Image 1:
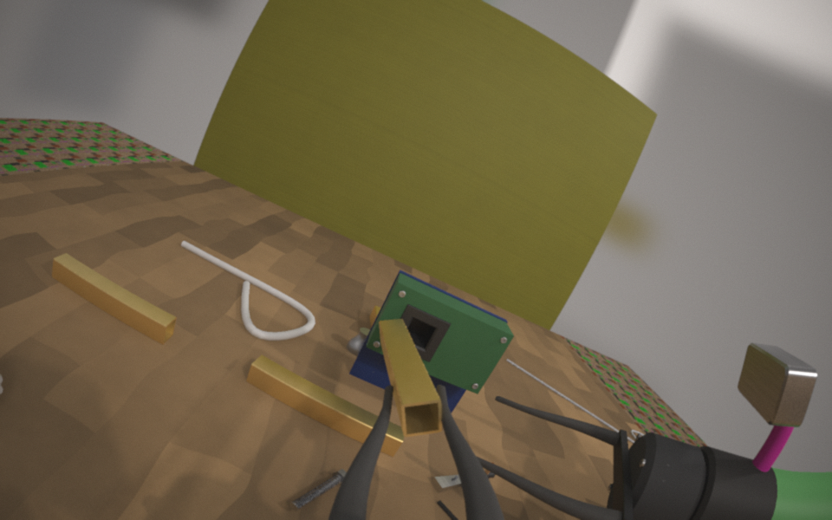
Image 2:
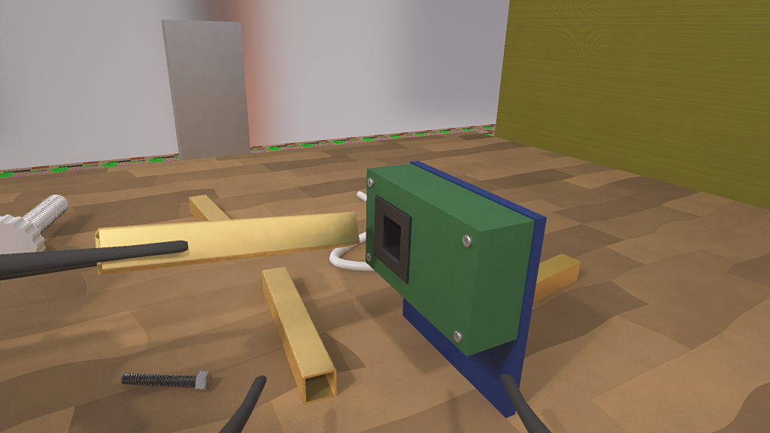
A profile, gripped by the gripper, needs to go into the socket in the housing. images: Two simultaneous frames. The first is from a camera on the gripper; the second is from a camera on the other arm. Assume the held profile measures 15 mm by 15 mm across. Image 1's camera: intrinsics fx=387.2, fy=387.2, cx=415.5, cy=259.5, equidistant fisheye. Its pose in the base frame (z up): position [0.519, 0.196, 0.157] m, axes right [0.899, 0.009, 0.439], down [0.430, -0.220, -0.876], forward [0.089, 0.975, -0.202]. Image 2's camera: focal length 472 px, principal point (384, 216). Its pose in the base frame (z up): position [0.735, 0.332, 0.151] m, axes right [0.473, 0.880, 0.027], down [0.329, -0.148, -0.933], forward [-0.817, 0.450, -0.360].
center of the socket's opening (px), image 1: (418, 334)
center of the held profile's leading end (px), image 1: (391, 331)
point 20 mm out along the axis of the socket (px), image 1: (418, 347)
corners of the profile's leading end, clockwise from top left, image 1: (378, 320), (403, 318), (404, 341), (380, 343)
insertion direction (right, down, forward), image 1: [0.01, -0.22, 0.98]
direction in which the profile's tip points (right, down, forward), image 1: [-0.17, -0.15, 0.97]
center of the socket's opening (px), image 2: (389, 238)
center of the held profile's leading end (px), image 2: (349, 229)
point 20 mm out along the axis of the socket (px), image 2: (349, 246)
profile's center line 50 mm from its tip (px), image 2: (246, 238)
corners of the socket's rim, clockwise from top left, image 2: (381, 215), (399, 227), (398, 262), (380, 247)
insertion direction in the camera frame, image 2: [0.88, -0.15, 0.45]
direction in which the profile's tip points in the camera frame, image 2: [0.80, -0.06, 0.60]
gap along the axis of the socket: 11.8 mm
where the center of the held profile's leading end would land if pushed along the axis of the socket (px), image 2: (371, 225)
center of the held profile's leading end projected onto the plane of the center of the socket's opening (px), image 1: (393, 324)
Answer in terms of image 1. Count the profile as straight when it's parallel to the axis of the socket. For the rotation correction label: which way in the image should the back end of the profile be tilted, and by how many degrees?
Left, 9.9°
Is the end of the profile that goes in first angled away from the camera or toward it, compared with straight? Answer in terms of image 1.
away
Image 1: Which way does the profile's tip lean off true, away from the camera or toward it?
Away
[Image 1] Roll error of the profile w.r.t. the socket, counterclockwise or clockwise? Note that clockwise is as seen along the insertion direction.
counterclockwise
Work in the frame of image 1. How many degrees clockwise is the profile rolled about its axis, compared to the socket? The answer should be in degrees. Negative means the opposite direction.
-28.7
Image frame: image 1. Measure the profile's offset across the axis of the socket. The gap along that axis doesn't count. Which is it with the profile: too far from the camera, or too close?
Too close to the camera, 5.9 mm.
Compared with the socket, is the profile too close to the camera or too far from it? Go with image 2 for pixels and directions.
Too far
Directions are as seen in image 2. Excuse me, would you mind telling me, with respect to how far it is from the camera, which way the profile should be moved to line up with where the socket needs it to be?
Nearer the camera
